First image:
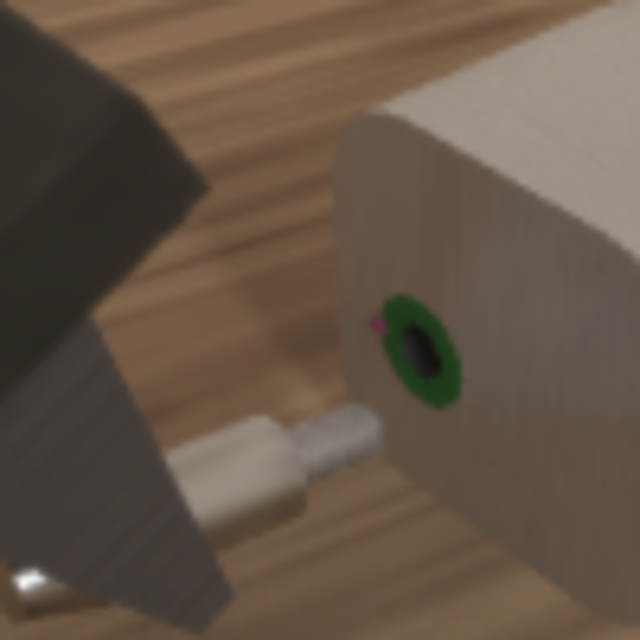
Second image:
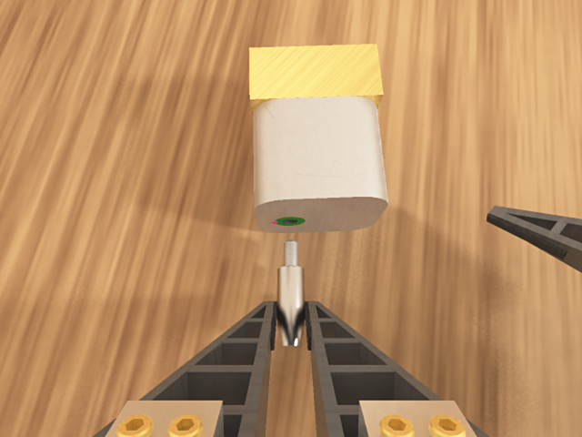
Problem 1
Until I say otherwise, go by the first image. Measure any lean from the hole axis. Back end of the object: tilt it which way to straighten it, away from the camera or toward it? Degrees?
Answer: Away from the camera, 2°

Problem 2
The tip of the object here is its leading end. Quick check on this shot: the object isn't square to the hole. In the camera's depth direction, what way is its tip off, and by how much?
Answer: Away from the camera, 2°

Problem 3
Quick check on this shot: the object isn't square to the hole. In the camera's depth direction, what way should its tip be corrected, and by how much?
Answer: Toward the camera, 2°

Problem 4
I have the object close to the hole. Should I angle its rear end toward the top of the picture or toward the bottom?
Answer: Bottom

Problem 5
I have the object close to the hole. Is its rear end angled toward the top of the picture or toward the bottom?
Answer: Top

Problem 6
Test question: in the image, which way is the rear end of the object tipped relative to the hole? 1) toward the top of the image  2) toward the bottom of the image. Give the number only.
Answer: 1

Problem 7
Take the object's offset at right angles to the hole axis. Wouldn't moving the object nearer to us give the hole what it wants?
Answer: Yes

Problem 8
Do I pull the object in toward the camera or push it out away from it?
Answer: Pull it in toward the camera, 3.7 mm.

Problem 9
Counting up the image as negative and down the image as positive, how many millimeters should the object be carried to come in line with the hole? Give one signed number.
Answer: -3.8 mm

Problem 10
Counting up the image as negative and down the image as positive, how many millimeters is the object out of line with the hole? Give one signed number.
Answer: +3.8 mm

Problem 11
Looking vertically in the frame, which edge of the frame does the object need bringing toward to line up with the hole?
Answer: The top edge
